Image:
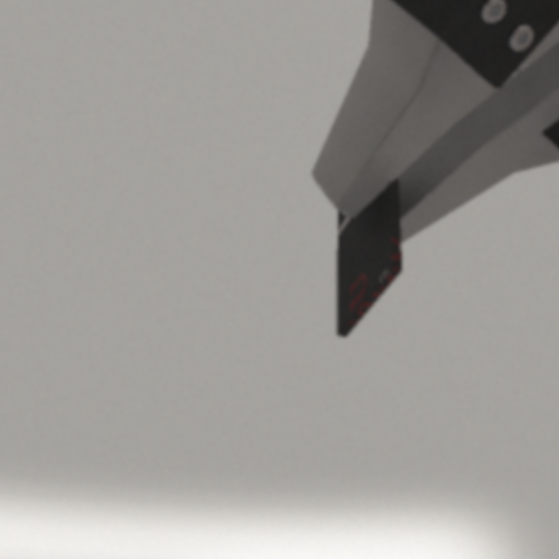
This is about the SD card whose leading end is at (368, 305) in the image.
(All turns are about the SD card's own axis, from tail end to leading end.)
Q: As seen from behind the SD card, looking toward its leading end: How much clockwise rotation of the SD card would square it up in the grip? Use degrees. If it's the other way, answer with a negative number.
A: -25
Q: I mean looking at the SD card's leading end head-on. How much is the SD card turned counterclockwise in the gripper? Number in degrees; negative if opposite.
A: 25
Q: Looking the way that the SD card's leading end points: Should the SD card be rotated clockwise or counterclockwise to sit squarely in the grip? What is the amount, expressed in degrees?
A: counterclockwise, 25°
